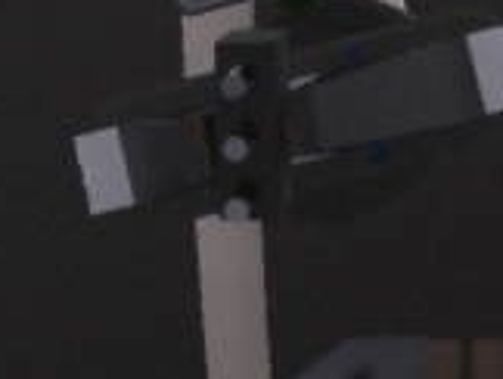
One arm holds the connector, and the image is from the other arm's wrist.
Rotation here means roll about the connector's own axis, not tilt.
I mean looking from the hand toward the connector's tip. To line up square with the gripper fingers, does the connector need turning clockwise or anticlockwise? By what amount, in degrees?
13.8° clockwise
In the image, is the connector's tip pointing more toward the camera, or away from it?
Toward
